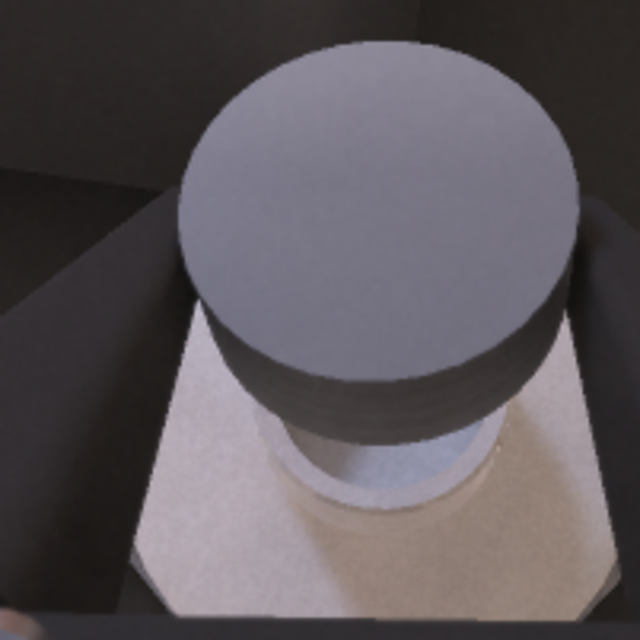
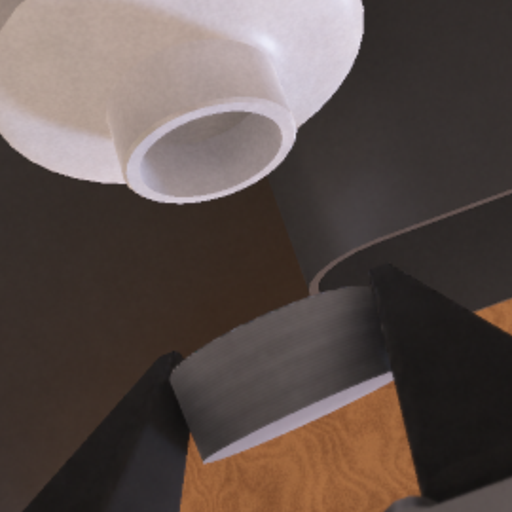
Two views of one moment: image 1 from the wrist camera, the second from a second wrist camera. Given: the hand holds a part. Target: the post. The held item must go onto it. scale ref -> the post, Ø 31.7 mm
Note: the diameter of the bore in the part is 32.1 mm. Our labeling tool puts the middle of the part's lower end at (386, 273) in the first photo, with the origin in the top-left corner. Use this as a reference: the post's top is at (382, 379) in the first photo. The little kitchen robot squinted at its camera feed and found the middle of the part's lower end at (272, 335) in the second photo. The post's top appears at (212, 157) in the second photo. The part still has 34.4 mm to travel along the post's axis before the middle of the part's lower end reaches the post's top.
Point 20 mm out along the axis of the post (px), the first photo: (384, 323)
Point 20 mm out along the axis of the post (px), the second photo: (245, 256)
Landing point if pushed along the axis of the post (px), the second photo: (212, 157)
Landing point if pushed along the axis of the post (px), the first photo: (383, 379)
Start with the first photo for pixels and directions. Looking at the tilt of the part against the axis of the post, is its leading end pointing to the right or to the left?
Right
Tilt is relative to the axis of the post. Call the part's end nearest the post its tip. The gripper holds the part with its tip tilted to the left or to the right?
The tip is tilted to the right.
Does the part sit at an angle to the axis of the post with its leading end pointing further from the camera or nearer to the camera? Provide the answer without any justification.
Nearer
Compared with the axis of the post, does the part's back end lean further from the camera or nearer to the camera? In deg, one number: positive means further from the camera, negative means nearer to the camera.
7
